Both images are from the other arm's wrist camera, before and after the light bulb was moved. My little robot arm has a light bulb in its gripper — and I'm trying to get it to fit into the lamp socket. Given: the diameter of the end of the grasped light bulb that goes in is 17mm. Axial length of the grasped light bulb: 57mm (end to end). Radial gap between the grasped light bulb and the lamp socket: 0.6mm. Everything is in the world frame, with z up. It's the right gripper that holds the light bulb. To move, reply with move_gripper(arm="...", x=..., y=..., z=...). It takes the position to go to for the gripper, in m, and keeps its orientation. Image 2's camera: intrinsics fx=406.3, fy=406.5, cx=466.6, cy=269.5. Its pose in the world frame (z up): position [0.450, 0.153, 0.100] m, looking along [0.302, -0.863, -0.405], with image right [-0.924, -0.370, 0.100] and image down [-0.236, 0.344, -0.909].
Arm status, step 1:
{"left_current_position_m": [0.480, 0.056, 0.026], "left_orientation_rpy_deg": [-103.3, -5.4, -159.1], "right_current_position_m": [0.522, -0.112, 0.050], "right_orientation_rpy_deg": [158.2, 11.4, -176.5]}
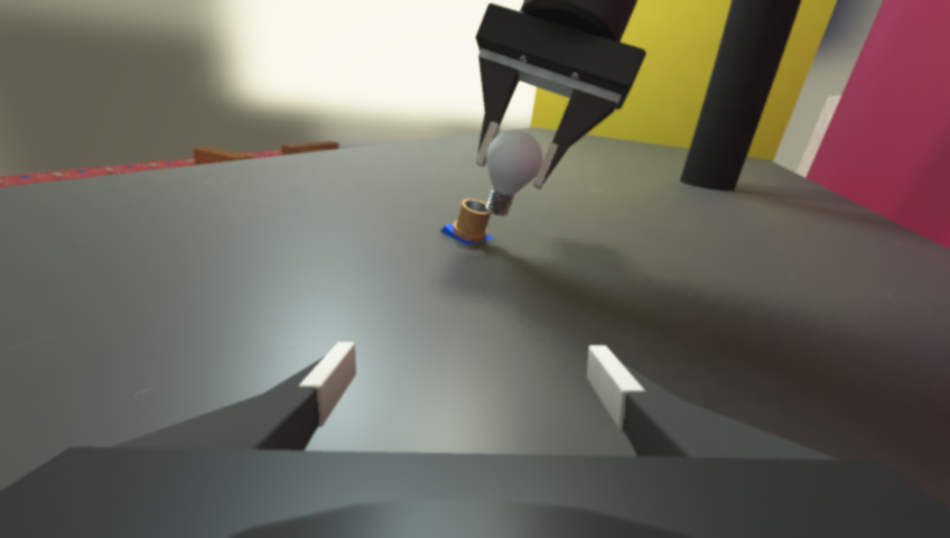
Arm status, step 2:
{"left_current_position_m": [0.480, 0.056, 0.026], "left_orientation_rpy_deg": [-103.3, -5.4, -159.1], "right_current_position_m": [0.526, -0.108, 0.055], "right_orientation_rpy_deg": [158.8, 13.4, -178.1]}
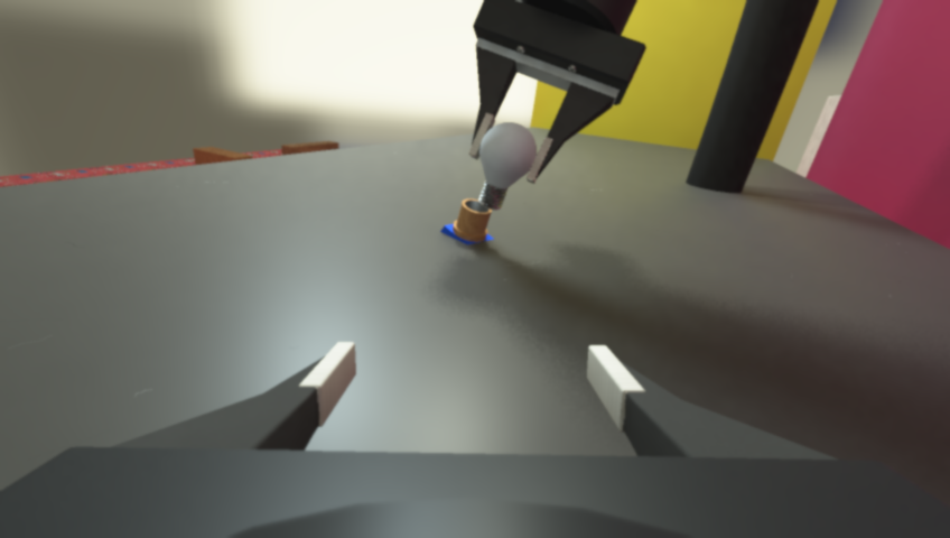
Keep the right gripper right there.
move_gripper(arm="right", x=0.526, y=-0.108, z=0.055)
